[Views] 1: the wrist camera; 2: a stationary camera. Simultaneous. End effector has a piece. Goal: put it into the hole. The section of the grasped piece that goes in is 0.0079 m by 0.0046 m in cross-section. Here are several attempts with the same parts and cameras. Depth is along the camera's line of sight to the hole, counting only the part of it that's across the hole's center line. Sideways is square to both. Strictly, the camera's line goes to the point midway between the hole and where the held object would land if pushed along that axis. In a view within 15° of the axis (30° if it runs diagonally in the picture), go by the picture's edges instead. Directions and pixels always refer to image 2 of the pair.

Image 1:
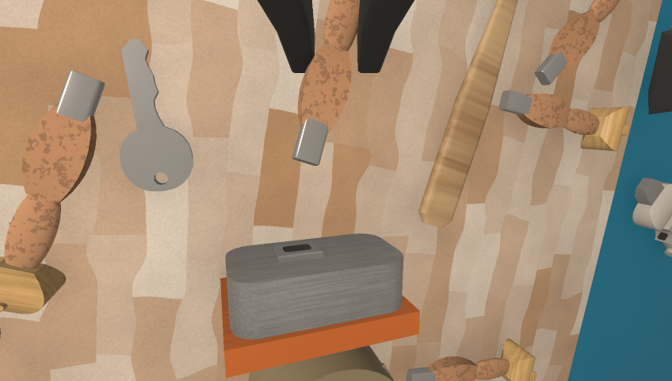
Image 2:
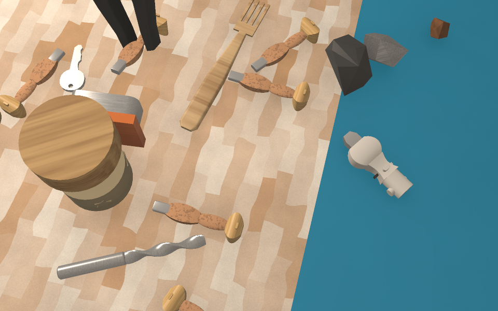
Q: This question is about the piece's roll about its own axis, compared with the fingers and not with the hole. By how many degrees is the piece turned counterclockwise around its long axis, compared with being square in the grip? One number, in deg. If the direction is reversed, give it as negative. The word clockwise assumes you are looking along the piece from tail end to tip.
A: 20
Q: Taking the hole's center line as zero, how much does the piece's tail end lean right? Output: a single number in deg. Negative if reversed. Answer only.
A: 22
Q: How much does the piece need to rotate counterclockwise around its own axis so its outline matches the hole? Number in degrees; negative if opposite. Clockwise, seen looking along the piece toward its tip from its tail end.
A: 1
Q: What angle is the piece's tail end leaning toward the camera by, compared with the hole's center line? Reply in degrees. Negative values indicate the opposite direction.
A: -3
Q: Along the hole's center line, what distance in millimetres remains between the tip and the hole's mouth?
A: 26.3 mm

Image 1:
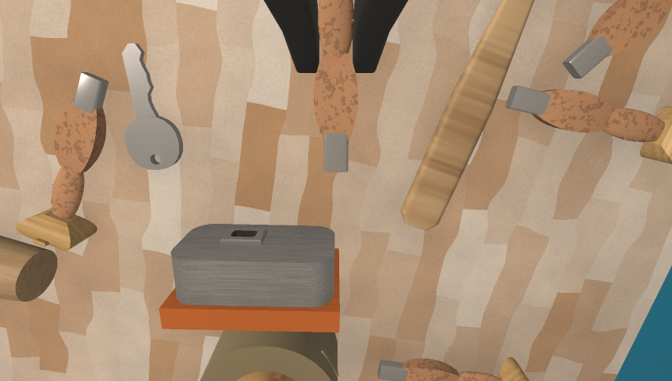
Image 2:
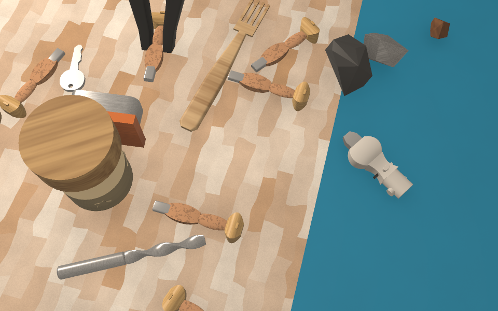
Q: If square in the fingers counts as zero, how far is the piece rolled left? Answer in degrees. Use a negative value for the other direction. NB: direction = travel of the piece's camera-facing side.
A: 0
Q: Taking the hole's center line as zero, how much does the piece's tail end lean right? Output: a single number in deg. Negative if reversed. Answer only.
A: 1
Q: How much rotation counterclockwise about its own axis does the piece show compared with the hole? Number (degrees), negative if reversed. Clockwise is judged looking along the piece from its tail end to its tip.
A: 0
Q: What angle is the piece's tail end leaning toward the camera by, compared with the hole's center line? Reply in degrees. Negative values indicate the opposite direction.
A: -6
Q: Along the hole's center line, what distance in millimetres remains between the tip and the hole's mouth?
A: 22.6 mm

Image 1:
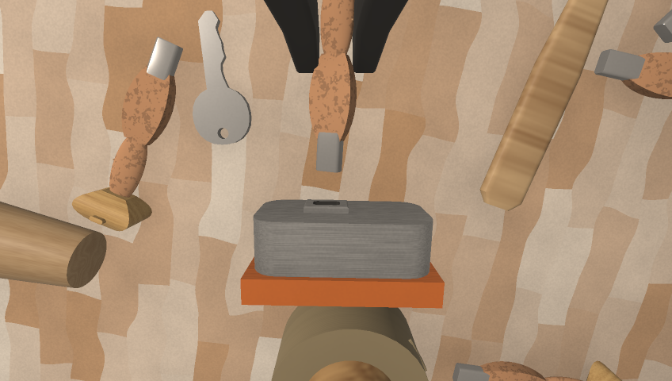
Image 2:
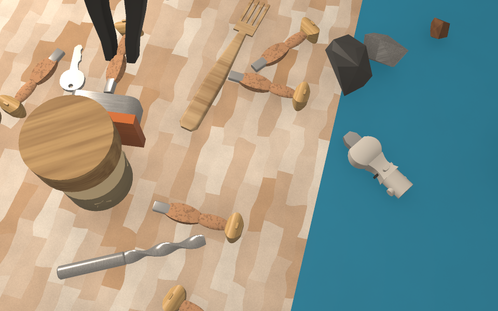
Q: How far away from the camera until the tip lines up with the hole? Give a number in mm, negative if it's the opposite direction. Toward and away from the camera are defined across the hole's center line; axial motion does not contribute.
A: -5.1
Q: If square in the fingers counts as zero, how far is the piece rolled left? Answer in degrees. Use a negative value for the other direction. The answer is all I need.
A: 21
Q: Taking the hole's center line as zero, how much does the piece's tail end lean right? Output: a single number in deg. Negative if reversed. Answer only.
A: 2
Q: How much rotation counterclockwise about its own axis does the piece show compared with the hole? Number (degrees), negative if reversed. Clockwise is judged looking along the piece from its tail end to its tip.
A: -21
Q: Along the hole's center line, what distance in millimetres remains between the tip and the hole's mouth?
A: 9.4 mm

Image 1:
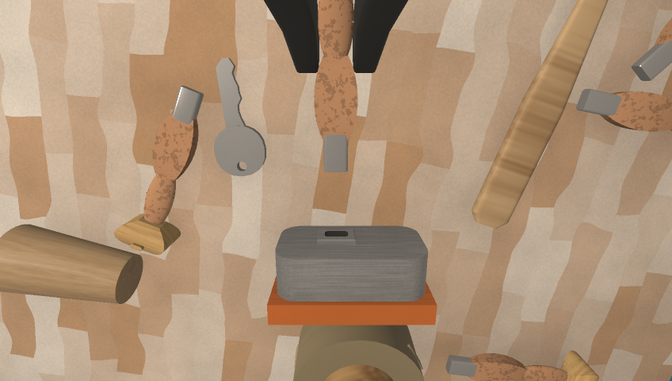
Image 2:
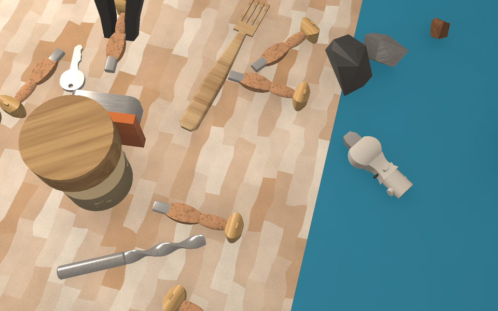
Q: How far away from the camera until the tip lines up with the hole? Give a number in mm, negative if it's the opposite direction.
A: 2.9
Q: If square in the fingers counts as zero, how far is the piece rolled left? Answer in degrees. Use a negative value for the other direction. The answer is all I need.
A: 0
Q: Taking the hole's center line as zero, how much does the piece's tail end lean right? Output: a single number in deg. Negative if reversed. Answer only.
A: 0
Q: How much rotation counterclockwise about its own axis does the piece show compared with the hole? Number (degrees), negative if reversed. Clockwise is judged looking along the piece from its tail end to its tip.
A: 0
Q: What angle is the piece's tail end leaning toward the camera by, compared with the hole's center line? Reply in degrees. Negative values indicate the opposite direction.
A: 0
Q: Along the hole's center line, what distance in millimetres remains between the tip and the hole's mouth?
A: 24.3 mm

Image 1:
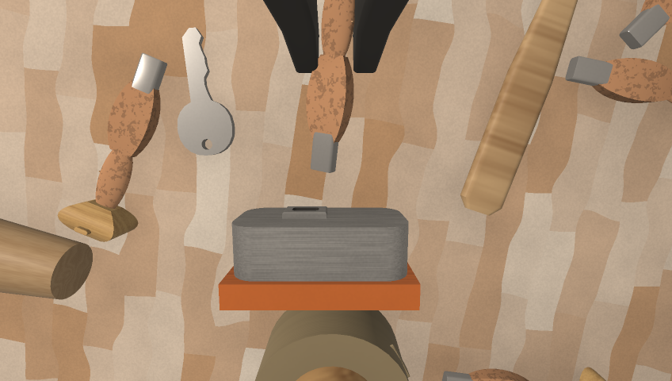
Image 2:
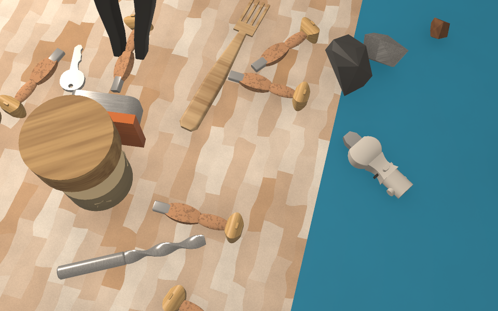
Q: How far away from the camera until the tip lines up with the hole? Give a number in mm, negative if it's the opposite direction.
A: -3.8
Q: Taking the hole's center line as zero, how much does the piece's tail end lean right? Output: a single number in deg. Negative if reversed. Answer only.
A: 4
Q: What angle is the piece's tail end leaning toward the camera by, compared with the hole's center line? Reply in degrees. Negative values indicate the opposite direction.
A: 8
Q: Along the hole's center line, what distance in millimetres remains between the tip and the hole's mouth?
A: 11.9 mm

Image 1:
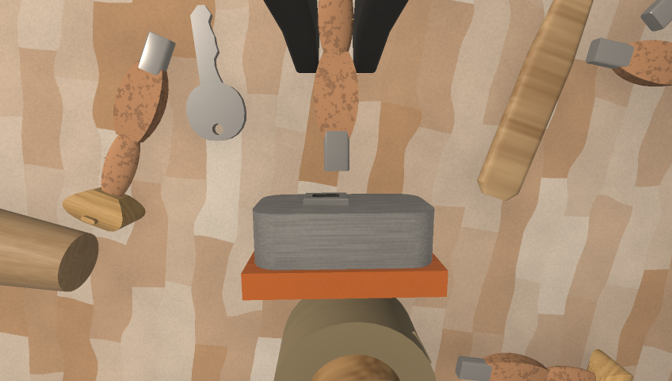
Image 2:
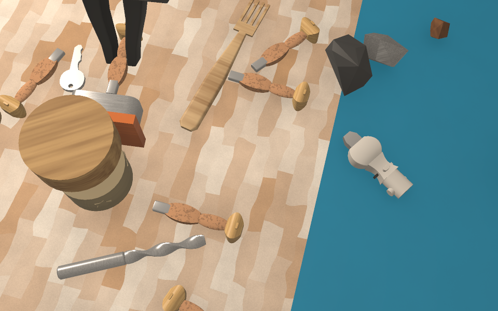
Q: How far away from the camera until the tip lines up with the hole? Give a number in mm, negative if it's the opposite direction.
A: -2.2
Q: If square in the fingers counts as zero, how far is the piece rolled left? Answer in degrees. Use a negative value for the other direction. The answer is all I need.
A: 0
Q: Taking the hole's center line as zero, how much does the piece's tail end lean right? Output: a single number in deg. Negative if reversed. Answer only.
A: 1
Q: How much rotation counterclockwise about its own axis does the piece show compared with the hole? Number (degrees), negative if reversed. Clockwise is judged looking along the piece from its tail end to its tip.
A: -2
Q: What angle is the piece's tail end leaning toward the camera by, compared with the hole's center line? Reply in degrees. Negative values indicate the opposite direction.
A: -3
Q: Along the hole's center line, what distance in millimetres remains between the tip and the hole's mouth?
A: 7.2 mm
